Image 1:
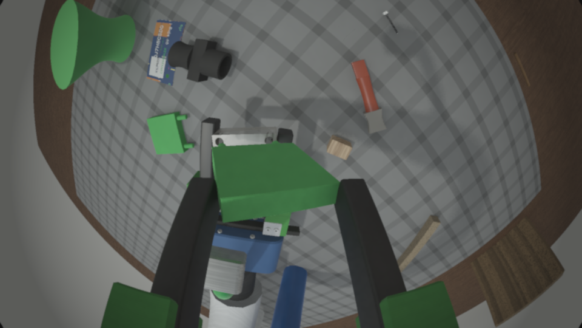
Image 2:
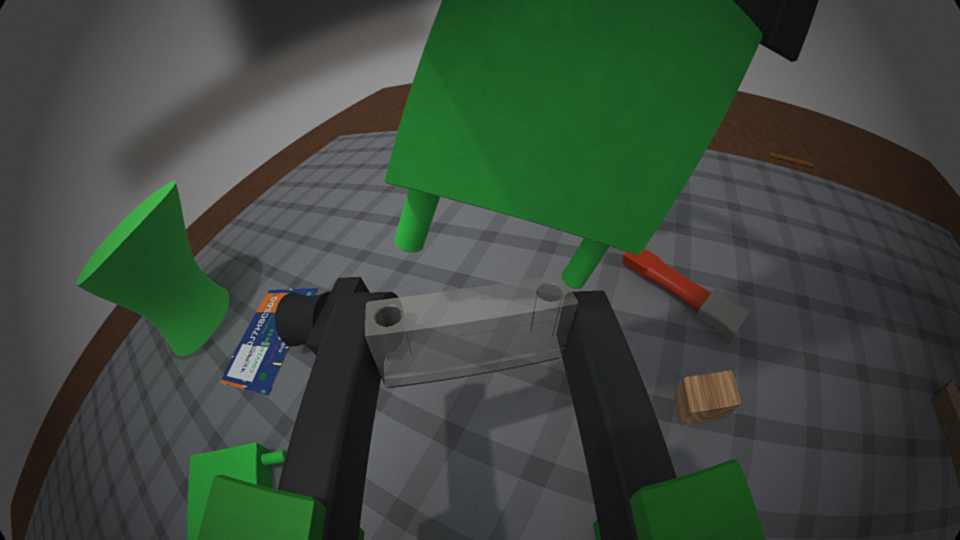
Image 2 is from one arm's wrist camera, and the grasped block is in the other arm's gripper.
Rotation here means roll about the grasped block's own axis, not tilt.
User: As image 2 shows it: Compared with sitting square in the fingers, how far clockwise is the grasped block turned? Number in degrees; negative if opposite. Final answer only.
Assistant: 4
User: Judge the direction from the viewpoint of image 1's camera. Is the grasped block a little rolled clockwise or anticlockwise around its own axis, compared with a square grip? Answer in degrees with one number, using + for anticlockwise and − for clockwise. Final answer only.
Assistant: -4
